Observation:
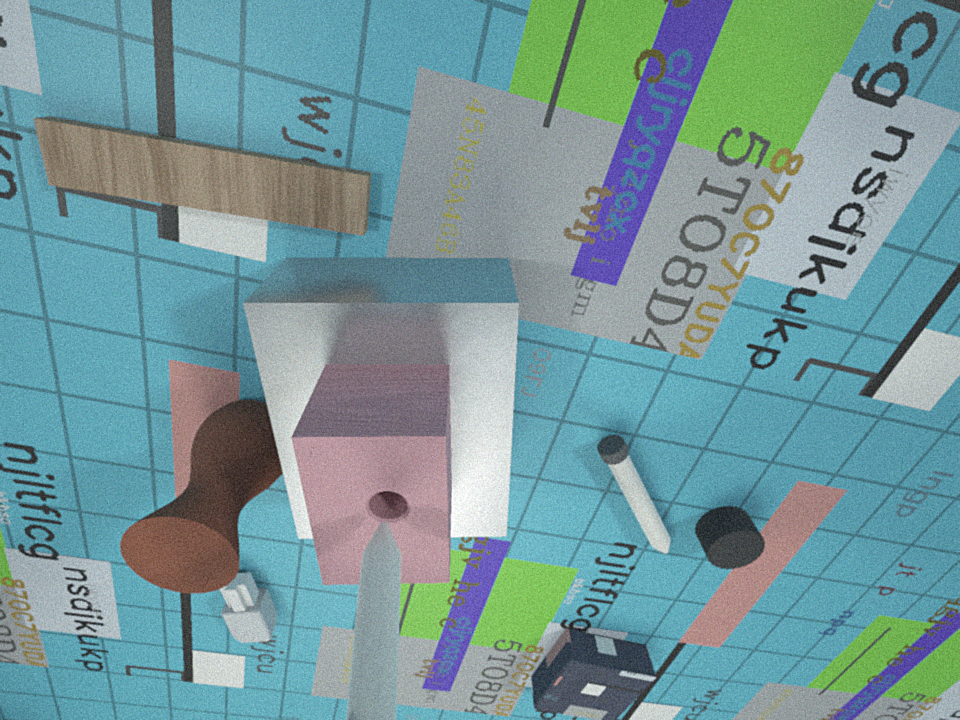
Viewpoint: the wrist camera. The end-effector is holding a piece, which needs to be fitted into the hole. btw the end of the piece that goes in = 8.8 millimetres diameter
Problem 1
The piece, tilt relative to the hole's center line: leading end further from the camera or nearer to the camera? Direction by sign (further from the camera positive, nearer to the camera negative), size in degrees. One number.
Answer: -11.4
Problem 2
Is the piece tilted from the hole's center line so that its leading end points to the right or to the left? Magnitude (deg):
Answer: 5.8 deg left
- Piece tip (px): (383, 524)
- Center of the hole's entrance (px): (387, 507)
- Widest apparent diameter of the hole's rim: 39 px
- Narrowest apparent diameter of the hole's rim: 28 px
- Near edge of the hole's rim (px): (390, 493)
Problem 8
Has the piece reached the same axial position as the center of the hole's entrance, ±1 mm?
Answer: No
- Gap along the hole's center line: 5 mm
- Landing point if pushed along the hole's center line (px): (386, 507)
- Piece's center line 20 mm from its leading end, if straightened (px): (369, 601)
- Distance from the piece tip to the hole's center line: 0 mm
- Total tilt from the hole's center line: 12.8 deg
